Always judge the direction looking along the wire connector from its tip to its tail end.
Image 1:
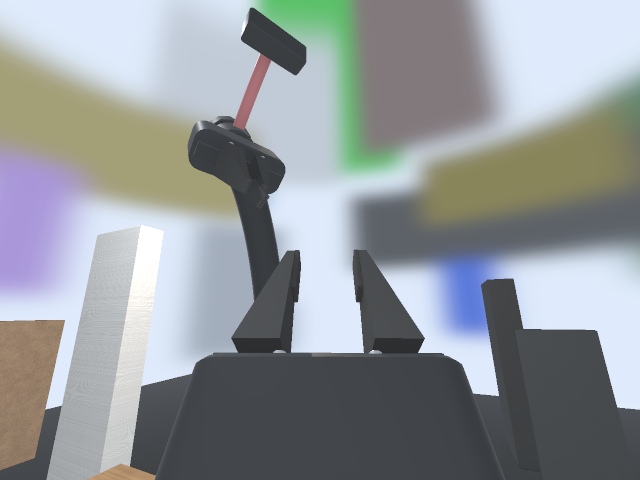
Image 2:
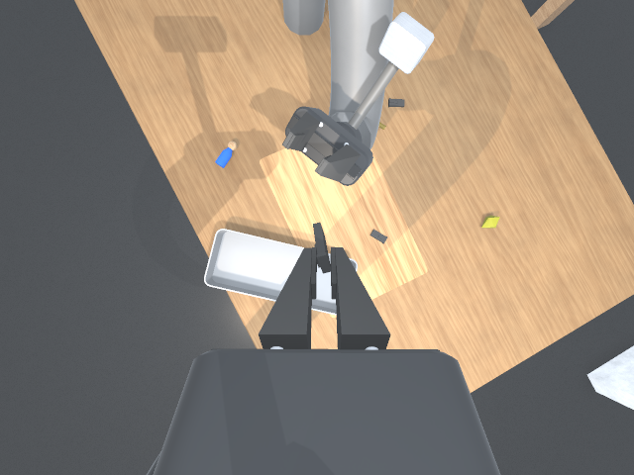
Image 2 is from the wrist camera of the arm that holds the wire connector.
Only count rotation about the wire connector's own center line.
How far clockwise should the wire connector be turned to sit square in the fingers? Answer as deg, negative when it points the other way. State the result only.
-13
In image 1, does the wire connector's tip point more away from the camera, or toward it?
Toward
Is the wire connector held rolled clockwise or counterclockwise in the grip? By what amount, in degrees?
Clockwise, 13°
